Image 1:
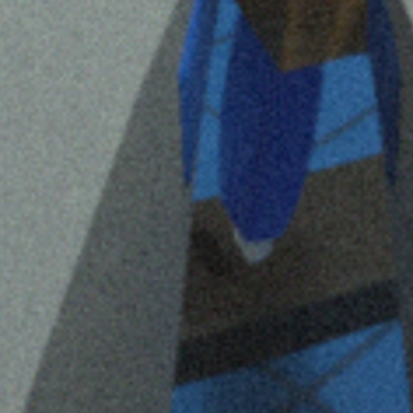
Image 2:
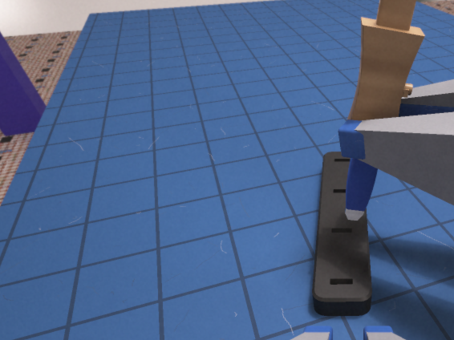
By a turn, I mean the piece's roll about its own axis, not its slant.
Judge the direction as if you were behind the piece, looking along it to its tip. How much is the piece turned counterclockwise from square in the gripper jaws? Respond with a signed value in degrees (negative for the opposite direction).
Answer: 25

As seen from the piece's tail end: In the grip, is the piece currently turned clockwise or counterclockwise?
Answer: counterclockwise

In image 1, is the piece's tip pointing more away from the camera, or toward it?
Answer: away

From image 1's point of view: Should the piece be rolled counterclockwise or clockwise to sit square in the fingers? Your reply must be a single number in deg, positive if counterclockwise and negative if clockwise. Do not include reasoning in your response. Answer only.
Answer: -25

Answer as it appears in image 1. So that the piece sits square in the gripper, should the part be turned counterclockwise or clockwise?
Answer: clockwise
